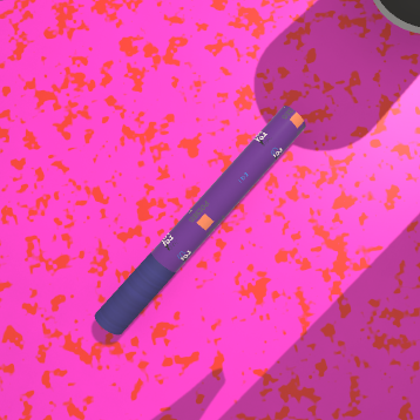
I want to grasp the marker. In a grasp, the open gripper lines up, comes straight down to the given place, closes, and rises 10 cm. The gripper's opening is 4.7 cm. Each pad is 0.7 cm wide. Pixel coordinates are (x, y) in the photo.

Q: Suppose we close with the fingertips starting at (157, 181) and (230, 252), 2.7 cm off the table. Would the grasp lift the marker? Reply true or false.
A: false
